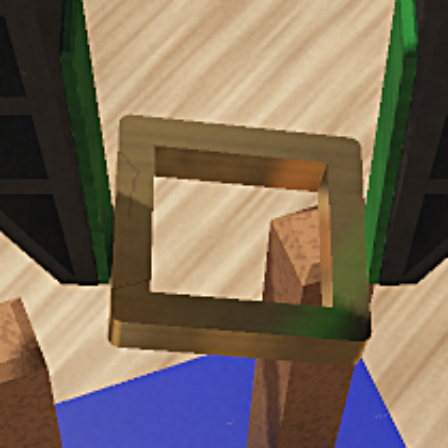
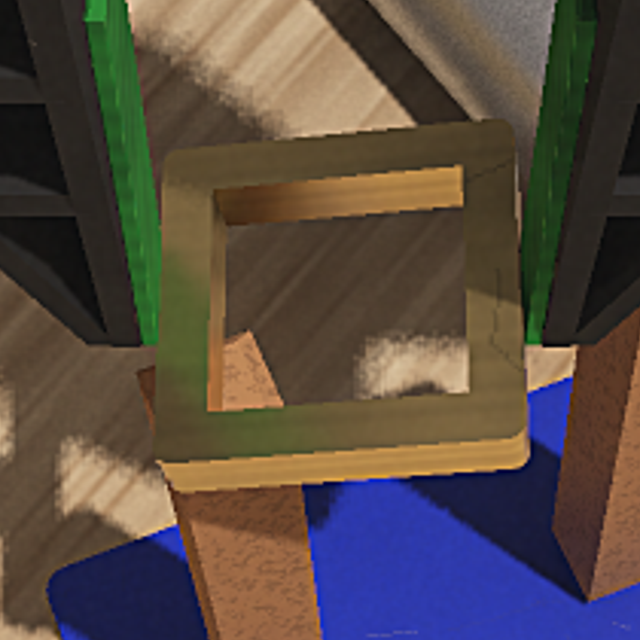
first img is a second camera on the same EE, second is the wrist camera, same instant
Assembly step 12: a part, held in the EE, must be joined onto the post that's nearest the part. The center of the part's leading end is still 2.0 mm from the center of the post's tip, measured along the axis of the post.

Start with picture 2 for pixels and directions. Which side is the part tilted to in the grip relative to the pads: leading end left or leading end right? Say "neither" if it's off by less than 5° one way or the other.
right
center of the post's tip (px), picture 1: (326, 232)
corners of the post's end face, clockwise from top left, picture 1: (288, 218), (341, 201), (365, 247), (311, 264)
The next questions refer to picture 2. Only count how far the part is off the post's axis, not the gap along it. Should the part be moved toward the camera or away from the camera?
toward the camera
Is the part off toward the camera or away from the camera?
away from the camera
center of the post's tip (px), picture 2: (212, 390)
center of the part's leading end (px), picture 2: (346, 322)
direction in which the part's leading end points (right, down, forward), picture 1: [-0.15, 0.43, 0.89]
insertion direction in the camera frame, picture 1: [-0.04, 0.41, 0.91]
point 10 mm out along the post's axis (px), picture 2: (196, 316)
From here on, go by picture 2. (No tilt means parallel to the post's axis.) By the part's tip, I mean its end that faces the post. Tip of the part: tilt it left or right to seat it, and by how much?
Left by 7°
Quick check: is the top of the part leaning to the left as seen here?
Yes.
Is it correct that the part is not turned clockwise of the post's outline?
No
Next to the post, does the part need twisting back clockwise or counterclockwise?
counterclockwise
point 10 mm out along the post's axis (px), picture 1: (336, 175)
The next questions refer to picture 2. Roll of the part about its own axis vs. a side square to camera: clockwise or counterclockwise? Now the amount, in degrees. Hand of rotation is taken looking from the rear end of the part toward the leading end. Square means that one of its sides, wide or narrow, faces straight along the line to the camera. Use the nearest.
clockwise, 14°
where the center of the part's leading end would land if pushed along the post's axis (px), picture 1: (234, 263)
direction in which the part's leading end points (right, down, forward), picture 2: [0.15, 0.35, 0.93]
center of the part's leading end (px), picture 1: (235, 253)
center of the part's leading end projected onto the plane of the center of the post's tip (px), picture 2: (347, 336)
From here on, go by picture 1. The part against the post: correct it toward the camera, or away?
away
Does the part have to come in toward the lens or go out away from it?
out
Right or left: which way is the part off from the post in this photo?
It's off to the left.
